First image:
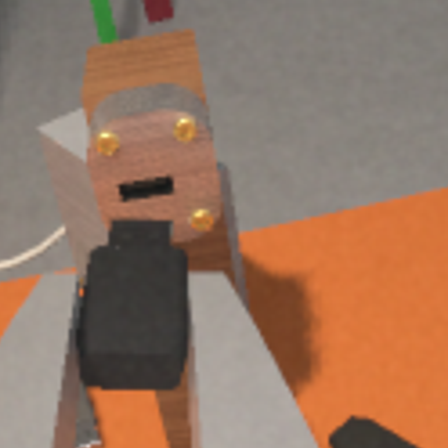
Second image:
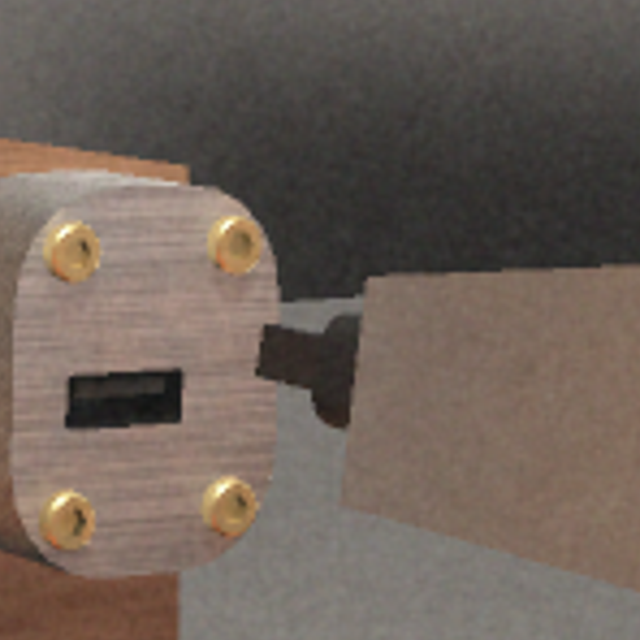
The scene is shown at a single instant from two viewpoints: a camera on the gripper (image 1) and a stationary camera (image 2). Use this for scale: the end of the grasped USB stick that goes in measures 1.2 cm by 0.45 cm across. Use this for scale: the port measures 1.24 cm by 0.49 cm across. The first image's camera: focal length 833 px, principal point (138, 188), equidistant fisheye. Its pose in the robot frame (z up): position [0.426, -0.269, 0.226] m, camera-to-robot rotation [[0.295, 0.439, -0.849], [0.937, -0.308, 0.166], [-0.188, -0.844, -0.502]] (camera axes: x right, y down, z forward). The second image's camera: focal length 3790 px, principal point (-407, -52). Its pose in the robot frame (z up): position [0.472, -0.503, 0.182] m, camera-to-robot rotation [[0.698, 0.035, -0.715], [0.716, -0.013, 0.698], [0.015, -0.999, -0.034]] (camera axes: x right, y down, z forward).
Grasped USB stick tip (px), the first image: (141, 228)
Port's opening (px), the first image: (146, 188)
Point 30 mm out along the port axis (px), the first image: (147, 266)
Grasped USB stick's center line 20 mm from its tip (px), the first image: (136, 291)
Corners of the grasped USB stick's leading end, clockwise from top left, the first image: (110, 218), (172, 219), (172, 238), (111, 237)
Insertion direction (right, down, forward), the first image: [0.00, -0.51, 0.86]
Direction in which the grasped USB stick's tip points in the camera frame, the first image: [0.05, -0.52, 0.85]
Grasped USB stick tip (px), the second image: (317, 359)
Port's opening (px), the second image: (124, 399)
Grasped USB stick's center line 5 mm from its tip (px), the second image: (353, 367)
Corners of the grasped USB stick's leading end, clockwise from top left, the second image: (261, 322), (381, 341), (372, 395), (252, 376)
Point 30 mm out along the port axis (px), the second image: (337, 452)
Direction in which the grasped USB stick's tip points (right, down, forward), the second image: [-0.41, -0.04, 0.91]
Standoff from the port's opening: 27.0 mm
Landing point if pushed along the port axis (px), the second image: (127, 318)
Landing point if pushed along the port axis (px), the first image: (141, 161)
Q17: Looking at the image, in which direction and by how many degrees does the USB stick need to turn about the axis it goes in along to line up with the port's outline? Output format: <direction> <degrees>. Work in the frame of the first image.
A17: counterclockwise 10
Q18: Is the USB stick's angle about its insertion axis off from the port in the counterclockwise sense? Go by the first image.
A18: No.
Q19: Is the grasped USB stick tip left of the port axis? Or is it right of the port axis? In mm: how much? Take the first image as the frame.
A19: 1.1 mm left
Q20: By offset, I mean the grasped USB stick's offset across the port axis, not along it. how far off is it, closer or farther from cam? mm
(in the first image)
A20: closer, 7.1 mm
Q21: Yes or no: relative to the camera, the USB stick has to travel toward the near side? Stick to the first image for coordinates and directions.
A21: No
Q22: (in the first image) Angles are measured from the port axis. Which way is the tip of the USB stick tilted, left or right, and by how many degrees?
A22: Right, 3 degrees
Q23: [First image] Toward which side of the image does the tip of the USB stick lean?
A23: Right
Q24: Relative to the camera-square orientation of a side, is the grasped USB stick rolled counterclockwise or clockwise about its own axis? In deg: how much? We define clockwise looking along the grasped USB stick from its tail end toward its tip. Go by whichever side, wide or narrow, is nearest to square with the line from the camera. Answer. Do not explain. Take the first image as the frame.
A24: 5° counterclockwise
